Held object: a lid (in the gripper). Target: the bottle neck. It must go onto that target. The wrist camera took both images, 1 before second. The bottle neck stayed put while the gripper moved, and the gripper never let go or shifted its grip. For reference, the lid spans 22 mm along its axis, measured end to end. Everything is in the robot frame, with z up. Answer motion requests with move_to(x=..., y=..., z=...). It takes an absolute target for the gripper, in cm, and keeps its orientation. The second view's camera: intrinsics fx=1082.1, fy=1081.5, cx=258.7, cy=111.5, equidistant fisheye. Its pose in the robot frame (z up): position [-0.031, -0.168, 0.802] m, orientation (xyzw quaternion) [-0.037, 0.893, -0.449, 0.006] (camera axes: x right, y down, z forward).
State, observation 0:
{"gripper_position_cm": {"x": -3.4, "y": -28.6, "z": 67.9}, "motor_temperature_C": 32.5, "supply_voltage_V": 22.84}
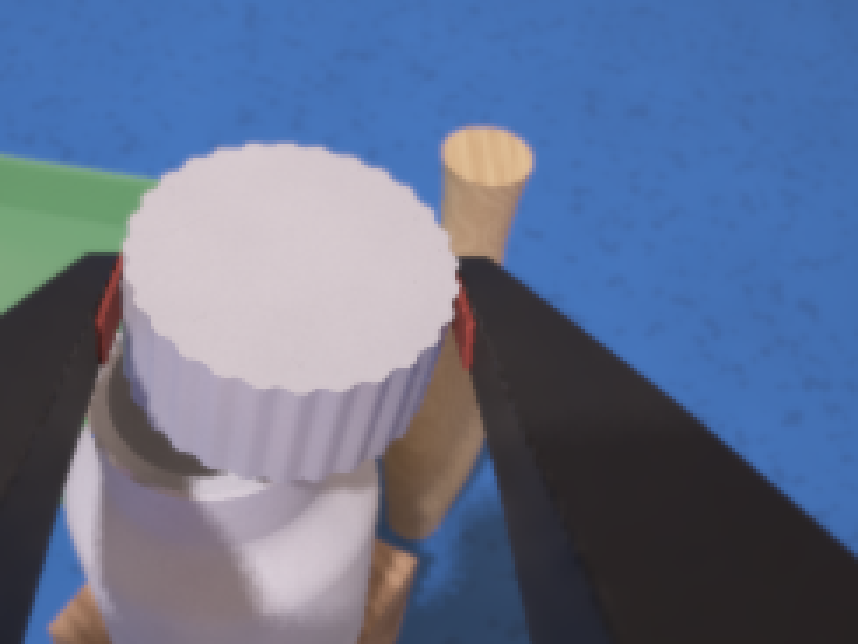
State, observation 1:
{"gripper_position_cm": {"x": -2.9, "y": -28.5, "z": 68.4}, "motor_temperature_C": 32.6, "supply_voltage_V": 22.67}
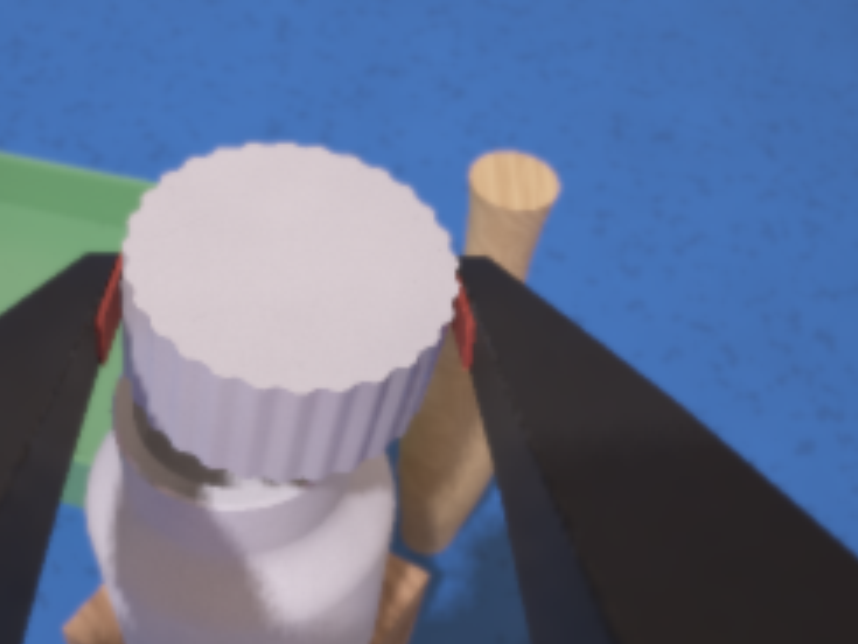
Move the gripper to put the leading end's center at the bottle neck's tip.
move_to(x=-2.2, y=-28.6, z=67.0)
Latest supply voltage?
22.67 V
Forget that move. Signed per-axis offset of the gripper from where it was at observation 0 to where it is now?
{"x": 0.5, "y": 0.1, "z": 0.5}
